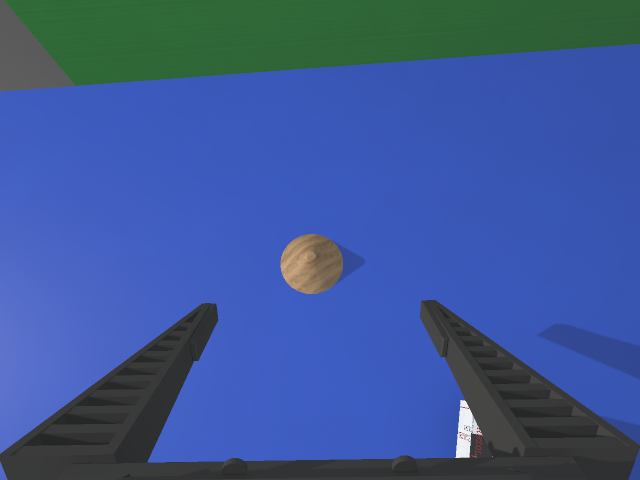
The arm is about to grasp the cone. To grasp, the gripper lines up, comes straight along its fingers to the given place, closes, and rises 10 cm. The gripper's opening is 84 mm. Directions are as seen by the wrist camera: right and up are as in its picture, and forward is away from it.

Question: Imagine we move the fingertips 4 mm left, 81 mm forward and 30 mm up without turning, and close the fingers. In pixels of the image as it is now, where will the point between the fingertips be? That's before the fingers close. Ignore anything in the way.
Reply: (312, 237)

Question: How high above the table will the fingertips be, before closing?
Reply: 16 mm

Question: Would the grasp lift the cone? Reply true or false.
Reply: false
